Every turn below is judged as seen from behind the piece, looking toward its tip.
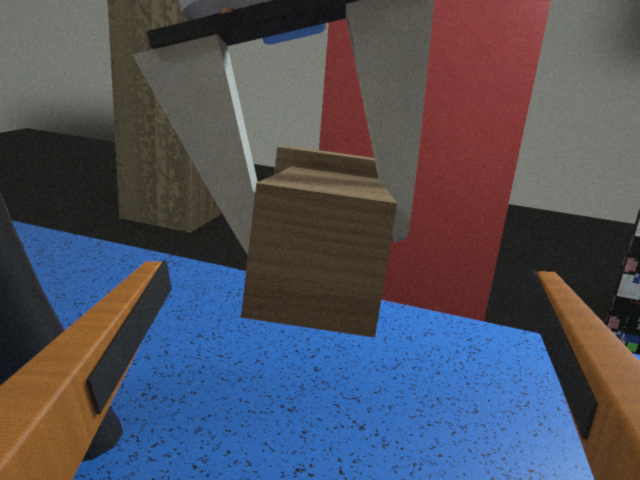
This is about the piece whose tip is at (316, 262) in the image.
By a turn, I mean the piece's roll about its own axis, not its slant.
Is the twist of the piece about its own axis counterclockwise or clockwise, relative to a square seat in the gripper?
Counterclockwise
